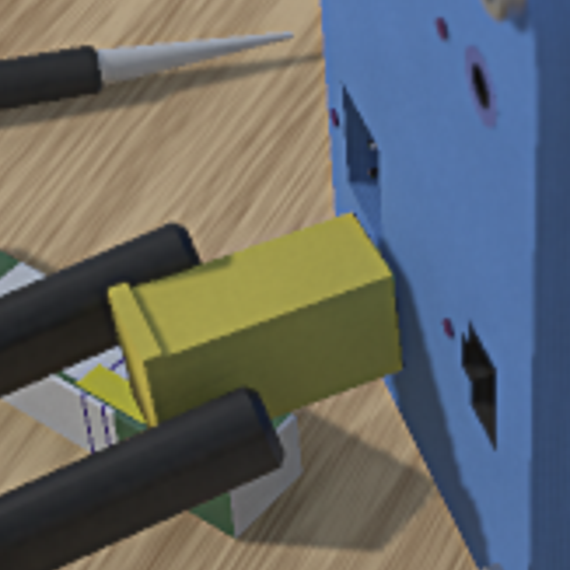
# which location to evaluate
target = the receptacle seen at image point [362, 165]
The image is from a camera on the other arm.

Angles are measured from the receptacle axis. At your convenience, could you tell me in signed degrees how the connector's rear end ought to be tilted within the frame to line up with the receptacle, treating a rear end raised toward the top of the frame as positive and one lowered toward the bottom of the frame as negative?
+4°
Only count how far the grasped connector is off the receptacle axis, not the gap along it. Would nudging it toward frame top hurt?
No
